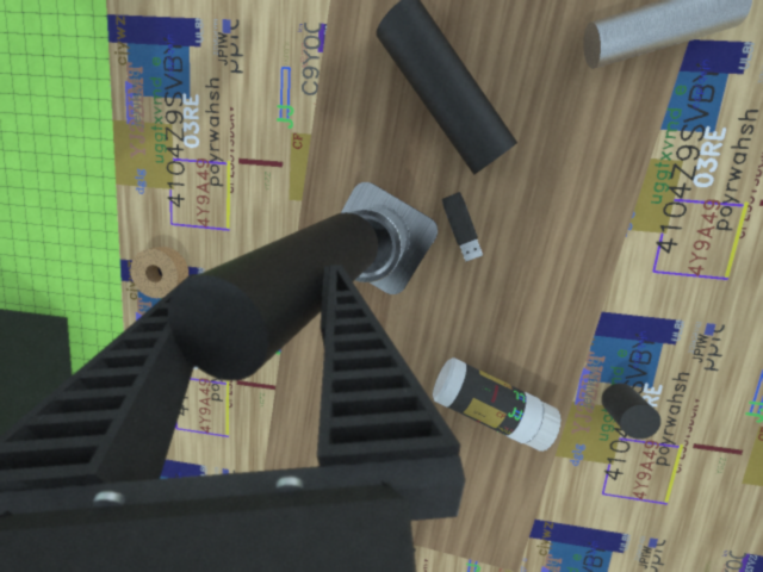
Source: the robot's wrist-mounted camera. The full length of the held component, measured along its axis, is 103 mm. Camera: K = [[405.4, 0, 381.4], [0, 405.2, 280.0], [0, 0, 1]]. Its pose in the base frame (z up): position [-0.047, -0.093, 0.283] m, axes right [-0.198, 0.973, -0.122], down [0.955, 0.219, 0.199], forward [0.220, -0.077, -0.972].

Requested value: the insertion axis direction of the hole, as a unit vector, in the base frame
[0.00, 0.00, -1.00]

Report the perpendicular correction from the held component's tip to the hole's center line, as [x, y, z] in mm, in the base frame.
[4.3, 4.2, 0.0]

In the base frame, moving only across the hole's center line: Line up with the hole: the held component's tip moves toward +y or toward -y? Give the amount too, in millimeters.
+y, 4.2 mm

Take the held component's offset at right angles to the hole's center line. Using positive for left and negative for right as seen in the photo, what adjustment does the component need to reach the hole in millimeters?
-3.3 mm

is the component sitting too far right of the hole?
no

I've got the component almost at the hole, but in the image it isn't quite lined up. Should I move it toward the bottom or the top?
bottom

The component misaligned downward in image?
No

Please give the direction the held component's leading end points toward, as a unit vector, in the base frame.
[-0.15, 0.13, -0.98]

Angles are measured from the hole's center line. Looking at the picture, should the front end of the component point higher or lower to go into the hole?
lower

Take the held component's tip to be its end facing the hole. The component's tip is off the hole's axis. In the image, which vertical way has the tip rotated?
Up

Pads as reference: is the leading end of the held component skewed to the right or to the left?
Right

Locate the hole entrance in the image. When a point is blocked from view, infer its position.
(364, 246)

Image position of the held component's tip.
(348, 243)

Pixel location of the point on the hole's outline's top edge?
(364, 218)

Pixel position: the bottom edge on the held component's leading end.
(350, 273)

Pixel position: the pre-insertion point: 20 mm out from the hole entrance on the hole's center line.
(358, 251)

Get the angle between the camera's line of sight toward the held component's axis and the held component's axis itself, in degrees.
25°

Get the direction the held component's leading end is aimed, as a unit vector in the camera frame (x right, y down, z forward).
[0.27, -0.31, 0.91]

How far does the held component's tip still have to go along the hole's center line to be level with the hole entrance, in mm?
Unclear when looking along the axis: probably 20 to 44 mm. A look from the side would help.

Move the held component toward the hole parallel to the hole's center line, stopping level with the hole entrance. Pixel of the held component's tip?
(358, 237)

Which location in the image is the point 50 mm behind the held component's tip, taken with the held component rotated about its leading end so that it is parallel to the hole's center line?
(321, 258)

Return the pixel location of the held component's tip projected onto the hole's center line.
(354, 253)
